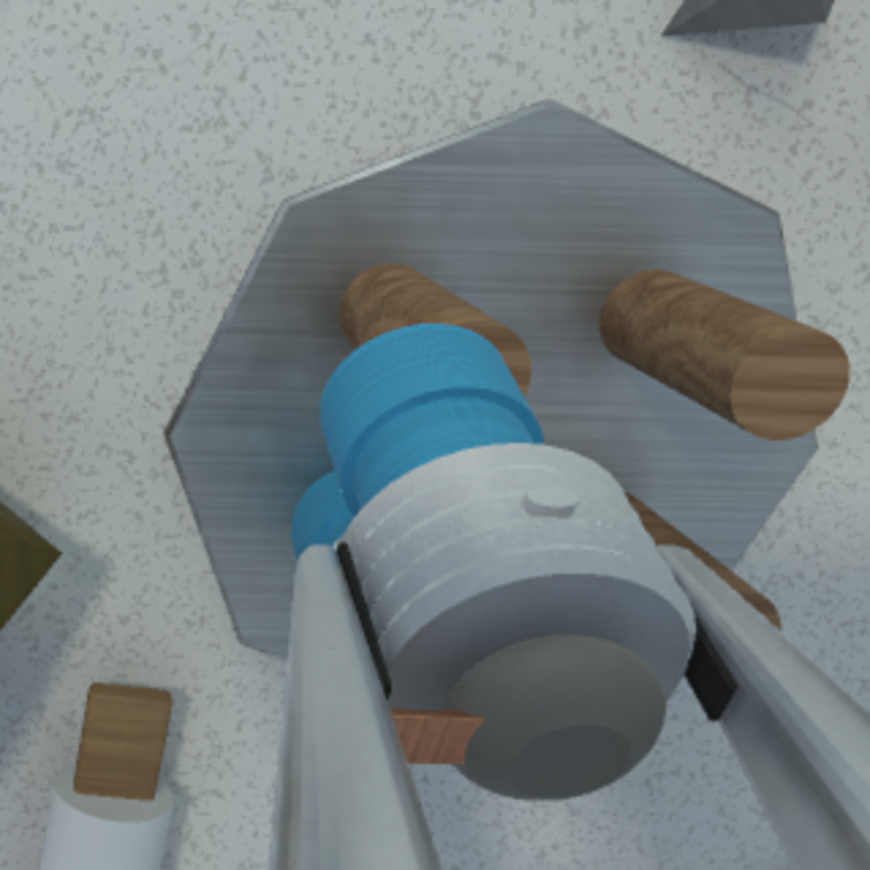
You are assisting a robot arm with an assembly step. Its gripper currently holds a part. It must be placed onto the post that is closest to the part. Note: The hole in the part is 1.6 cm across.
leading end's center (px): (412, 400)
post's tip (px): (471, 378)
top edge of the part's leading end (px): (432, 322)
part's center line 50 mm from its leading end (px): (555, 730)
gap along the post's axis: 8.0 mm
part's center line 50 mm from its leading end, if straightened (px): (602, 581)
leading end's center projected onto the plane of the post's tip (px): (392, 381)
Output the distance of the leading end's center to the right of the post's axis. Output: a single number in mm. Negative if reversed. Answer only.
-10.1
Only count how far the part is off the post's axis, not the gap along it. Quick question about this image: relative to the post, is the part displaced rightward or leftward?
It's displaced leftward.
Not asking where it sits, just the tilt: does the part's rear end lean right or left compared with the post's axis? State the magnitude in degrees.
0 degrees
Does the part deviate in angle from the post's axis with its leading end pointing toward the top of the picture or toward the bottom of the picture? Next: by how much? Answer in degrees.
up, 19 degrees
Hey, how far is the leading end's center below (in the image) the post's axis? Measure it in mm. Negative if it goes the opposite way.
0.4
